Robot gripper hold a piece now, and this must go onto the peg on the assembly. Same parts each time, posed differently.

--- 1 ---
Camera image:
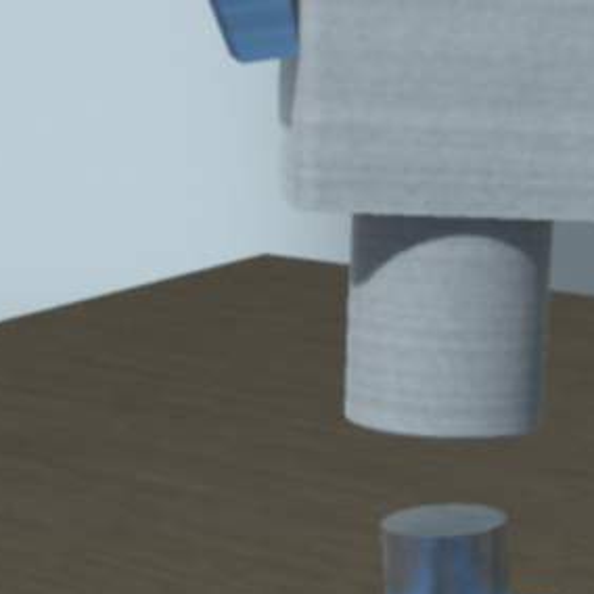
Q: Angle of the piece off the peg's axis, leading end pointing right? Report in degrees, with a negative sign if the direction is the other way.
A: -5

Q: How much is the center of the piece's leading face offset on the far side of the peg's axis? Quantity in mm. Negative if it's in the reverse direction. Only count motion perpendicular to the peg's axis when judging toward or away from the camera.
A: -4.2

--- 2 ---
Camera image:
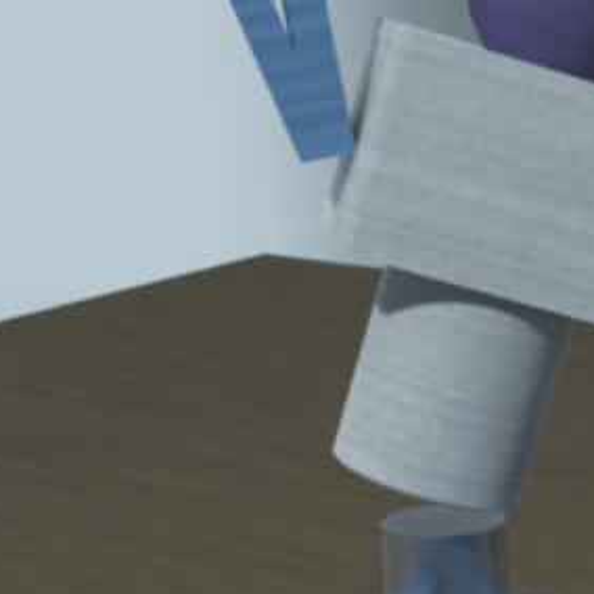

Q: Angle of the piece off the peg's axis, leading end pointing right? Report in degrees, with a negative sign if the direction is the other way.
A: -19

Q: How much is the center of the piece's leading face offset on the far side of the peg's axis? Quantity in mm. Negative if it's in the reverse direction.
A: -3.1

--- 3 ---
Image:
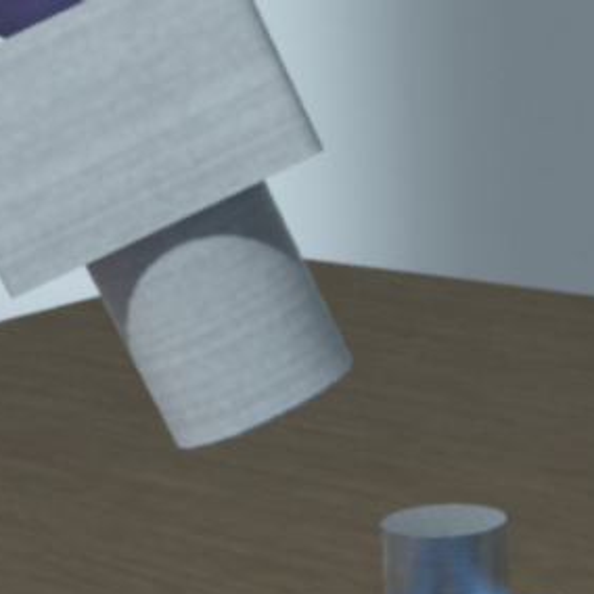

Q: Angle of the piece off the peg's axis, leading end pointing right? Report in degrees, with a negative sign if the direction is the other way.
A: 22

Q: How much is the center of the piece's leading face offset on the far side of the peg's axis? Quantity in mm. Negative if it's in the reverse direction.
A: -0.1
